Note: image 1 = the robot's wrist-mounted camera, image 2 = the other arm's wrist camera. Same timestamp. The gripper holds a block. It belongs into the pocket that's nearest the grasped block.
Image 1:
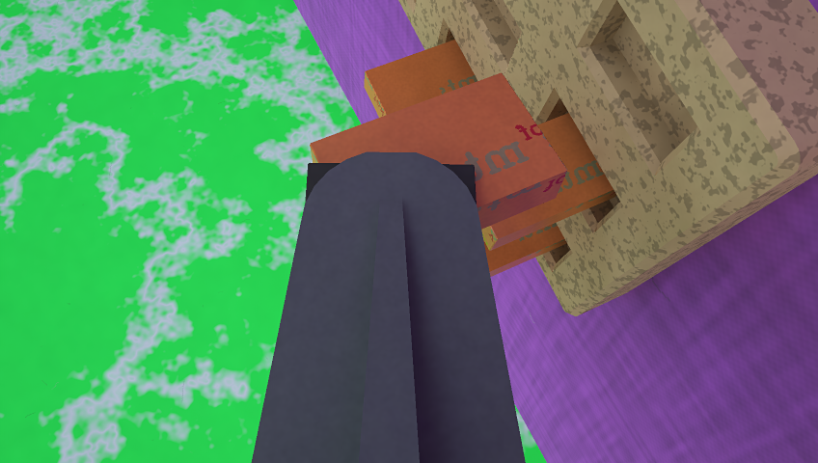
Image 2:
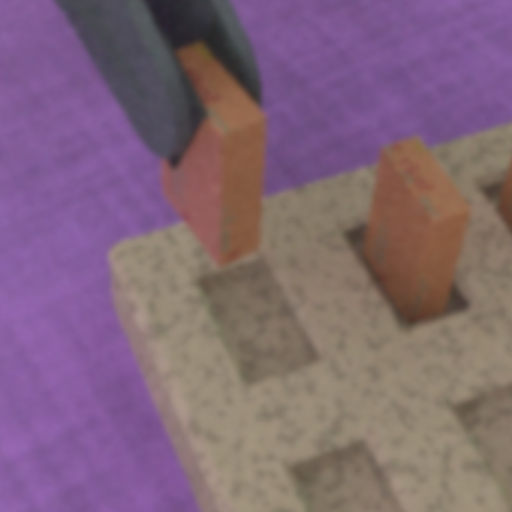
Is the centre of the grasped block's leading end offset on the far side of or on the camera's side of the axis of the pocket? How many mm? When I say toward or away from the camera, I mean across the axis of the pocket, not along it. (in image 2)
0.5 mm to the far side
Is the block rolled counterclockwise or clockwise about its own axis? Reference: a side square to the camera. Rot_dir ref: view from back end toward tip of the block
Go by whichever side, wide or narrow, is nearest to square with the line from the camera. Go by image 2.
Counterclockwise
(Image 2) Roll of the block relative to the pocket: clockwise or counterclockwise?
Counterclockwise
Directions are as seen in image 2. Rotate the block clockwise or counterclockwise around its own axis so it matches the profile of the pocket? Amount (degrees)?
9° clockwise
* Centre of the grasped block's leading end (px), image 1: (529, 134)
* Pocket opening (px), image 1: (632, 85)
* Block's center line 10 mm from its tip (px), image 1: (473, 156)
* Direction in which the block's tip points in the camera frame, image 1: [0.90, -0.37, 0.22]
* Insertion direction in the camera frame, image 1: [0.90, -0.37, 0.22]
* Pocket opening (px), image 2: (257, 312)
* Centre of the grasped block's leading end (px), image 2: (209, 221)
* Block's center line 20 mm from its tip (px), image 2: (210, 143)
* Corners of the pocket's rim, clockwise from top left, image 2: (196, 272), (264, 251), (321, 354), (249, 379)
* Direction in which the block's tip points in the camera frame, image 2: [-0.03, 0.67, 0.74]
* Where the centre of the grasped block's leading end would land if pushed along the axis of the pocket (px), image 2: (209, 308)
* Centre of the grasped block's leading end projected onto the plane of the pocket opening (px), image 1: (665, 80)
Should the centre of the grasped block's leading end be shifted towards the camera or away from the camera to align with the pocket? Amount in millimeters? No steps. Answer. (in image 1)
9.3 mm away
